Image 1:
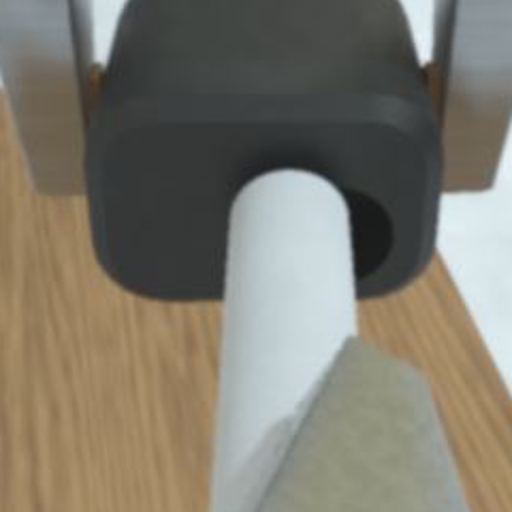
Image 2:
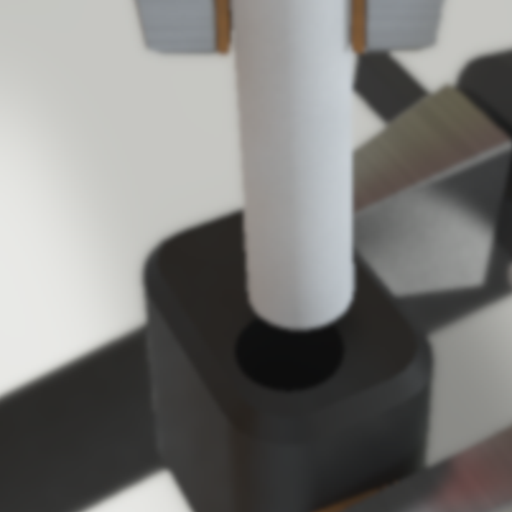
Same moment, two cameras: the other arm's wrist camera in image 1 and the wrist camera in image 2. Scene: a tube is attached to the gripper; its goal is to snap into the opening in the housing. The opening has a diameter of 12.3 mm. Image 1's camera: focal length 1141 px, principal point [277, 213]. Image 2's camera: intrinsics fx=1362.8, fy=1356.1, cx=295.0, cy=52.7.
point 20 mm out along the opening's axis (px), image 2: [287, 214]
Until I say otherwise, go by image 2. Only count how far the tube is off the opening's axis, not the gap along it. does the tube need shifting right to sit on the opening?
no
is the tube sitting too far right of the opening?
yes
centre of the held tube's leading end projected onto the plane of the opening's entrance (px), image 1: [288, 205]
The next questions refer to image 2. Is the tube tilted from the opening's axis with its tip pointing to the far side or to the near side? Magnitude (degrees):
near side, 1 deg
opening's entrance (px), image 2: [289, 349]
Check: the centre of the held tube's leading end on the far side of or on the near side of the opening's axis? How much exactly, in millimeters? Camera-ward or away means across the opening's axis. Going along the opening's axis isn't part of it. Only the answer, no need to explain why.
far side, 6.2 mm
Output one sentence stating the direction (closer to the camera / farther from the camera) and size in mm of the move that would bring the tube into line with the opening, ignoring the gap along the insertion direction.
Move it 6.2 mm closer to the camera.
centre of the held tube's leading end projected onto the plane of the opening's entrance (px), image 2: [300, 308]
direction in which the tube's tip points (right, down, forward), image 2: [0.03, 0.82, 0.57]
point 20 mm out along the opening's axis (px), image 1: [347, 363]
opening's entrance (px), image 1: [335, 237]
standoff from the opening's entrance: 2.9 mm
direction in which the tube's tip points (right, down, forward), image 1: [0.01, -0.55, 0.83]
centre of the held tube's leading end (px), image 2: [300, 290]
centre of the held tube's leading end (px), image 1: [289, 220]
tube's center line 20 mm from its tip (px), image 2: [295, 153]
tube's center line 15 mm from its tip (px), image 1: [289, 314]
